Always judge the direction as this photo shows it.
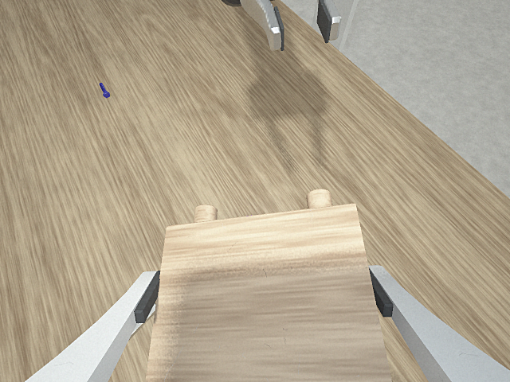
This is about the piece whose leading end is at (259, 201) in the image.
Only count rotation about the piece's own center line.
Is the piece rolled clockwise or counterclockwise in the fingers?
counterclockwise
